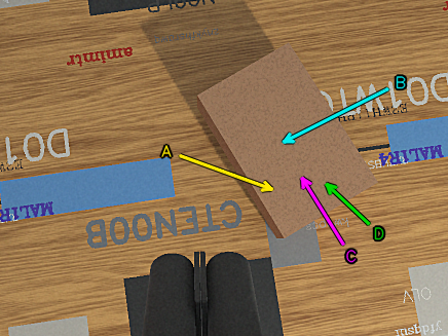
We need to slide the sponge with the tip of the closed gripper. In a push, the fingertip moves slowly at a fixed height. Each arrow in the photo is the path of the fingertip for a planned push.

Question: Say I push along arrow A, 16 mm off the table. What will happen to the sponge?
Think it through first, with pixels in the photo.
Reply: The push goes from (180, 155) to (271, 189).
In the photo, it goes mostly right.
The center of mass is at (282, 142).
The push's line passes below the center of mass.
Pushing right, below the center of mass, turns it counterclockwise.
Answer: It slides, and turns counterclockwise by about 20° (seen from above).
